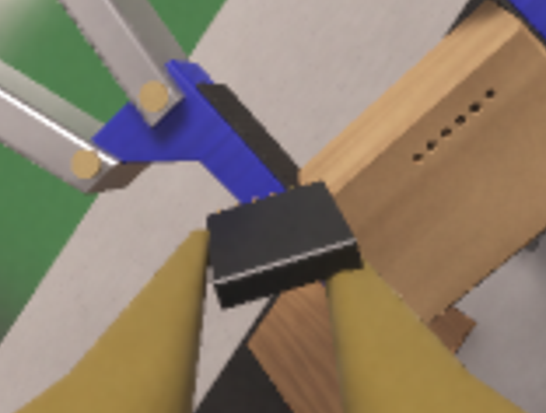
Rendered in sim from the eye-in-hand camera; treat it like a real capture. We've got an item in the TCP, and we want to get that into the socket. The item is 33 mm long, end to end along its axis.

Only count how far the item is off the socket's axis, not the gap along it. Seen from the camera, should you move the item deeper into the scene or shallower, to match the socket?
Shallower
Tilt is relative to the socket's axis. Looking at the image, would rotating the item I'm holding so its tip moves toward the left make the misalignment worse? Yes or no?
Yes
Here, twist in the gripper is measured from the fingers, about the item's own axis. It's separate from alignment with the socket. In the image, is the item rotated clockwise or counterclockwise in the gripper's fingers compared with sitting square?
counterclockwise
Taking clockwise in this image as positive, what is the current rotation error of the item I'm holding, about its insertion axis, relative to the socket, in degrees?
+27°
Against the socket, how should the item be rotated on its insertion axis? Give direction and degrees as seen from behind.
Anticlockwise 27°
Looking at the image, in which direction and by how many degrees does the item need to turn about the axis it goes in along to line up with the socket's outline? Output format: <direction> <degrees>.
counterclockwise 27
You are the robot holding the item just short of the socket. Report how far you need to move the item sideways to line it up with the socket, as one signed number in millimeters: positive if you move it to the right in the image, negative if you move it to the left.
+27 mm
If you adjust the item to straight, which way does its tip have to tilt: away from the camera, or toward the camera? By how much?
Toward the camera, 2 degrees
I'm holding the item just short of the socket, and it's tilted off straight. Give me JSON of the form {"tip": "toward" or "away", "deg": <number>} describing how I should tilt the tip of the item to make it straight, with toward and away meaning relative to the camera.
{"tip": "toward", "deg": 2}
